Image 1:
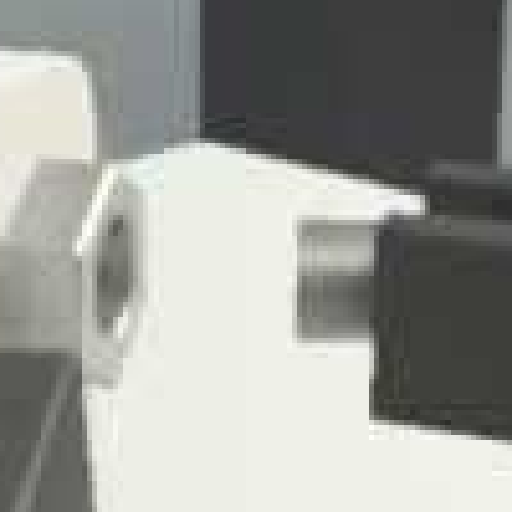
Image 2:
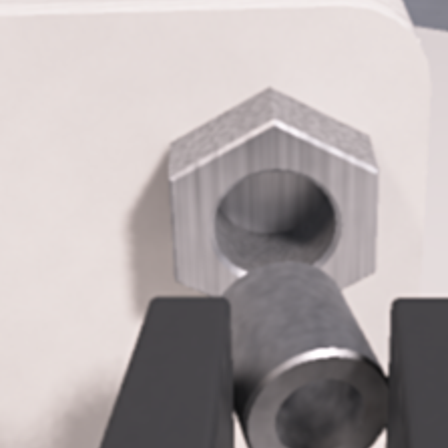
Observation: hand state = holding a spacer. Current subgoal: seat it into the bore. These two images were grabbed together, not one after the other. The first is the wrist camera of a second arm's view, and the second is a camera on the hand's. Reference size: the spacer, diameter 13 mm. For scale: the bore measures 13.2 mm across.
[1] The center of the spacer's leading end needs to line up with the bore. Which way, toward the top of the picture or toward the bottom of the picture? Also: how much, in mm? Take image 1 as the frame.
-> 1 mm down
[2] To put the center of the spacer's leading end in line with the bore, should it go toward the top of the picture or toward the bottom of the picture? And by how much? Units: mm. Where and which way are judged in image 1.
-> 1 mm down
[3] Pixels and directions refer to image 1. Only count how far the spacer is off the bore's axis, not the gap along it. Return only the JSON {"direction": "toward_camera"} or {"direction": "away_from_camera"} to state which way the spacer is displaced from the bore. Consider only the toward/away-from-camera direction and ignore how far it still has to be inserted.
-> {"direction": "toward_camera"}
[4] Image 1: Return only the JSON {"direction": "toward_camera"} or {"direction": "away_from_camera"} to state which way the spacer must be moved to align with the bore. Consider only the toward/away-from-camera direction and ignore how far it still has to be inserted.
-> {"direction": "away_from_camera"}
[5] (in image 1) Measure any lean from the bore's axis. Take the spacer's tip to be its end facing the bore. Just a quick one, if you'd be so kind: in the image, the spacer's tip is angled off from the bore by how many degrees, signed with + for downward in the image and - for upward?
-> +4°
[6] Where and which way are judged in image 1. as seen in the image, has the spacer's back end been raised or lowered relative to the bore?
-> it's been raised.
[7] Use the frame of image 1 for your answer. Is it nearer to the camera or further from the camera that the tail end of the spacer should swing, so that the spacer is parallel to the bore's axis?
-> nearer
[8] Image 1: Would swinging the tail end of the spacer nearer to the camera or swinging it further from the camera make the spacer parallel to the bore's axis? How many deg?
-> 10° nearer
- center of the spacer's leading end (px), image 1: (297, 280)
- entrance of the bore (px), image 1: (116, 278)
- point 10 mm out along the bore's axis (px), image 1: (206, 286)
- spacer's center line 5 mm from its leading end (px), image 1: (345, 281)
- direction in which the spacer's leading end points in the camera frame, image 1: [-1.00, -0.02, -0.03]
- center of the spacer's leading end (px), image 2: (278, 322)
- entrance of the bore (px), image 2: (275, 228)
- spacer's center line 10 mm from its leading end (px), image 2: (306, 387)
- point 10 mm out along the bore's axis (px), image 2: (281, 279)
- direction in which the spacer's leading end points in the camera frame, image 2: [-0.26, -0.44, 0.86]
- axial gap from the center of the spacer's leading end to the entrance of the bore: 20 mm
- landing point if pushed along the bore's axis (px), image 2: (266, 213)
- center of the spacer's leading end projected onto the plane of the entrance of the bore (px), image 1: (113, 264)
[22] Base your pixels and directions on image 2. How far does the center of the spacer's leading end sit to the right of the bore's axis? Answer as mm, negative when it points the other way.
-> -1
